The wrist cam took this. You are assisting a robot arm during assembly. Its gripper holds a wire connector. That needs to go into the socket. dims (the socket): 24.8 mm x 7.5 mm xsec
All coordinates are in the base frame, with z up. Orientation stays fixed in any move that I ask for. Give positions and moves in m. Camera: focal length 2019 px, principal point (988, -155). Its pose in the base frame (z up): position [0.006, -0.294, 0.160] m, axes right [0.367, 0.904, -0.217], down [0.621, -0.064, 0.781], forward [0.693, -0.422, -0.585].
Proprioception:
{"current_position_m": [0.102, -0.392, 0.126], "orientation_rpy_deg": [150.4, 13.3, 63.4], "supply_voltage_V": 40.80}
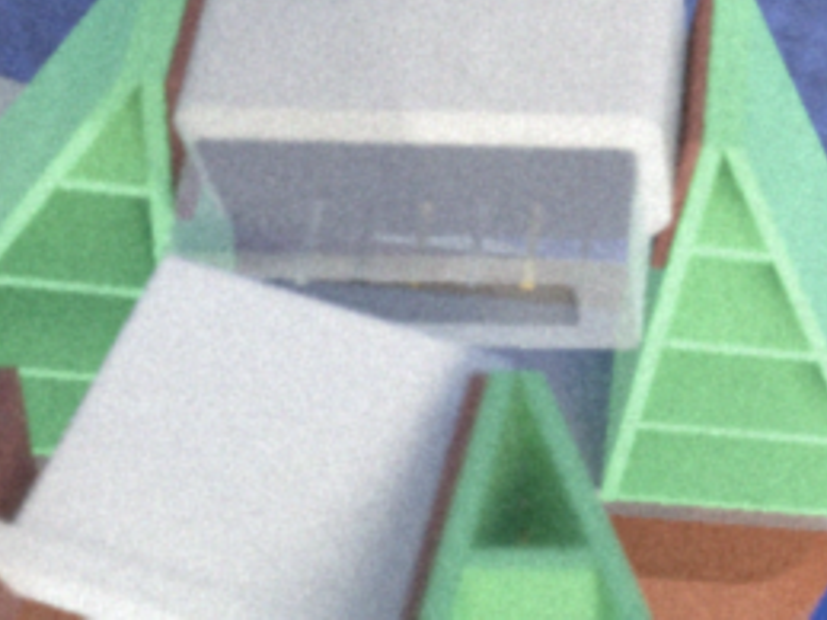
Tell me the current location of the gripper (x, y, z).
[0.102, -0.392, 0.126]

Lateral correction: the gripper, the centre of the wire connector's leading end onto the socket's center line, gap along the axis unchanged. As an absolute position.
[0.116, -0.399, 0.126]

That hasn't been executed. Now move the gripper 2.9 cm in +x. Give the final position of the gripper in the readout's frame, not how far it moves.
[0.131, -0.392, 0.126]
